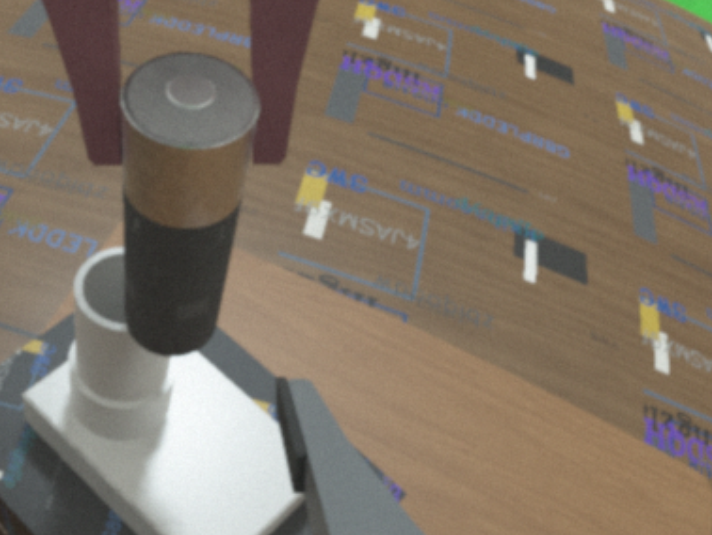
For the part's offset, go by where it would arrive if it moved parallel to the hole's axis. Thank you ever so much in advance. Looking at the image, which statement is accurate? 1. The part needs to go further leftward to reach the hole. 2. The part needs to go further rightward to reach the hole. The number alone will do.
1

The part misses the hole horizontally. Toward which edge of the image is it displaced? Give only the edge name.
right

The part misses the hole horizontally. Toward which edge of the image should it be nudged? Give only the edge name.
left

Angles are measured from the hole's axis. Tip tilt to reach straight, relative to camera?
8° toward the camera.

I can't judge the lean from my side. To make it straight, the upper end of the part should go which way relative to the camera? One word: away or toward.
away

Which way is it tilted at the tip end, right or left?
right

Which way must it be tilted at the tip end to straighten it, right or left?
left

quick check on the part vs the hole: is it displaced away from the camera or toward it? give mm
toward the camera, 9 mm

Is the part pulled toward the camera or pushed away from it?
pulled
